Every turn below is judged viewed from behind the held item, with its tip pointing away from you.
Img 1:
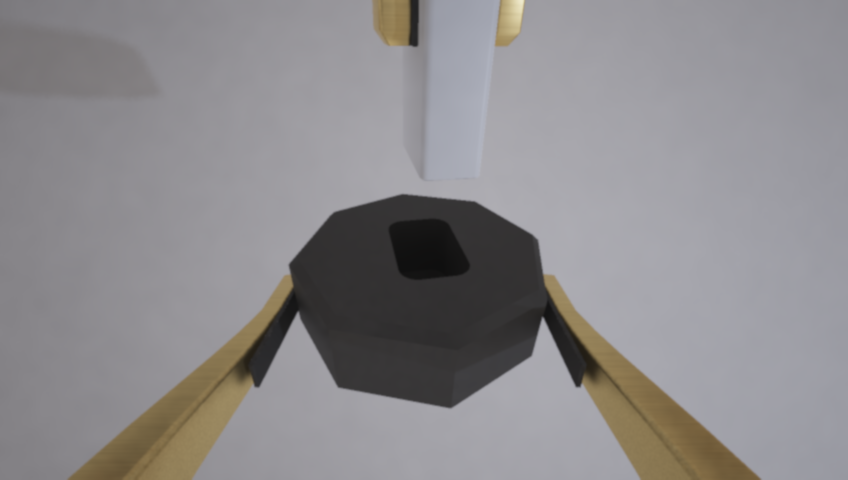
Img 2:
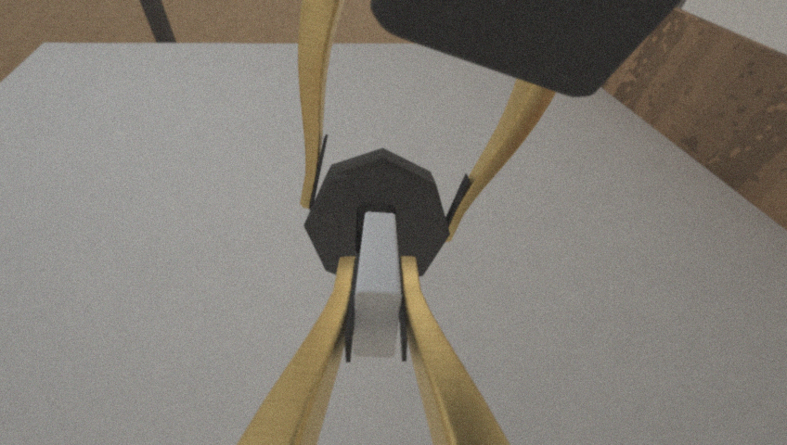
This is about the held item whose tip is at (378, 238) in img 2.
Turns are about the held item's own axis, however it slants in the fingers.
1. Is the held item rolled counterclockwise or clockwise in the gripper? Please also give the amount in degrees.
clockwise, 4 degrees
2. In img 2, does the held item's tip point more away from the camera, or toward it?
away
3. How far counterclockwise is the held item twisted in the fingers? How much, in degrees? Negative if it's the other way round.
-4
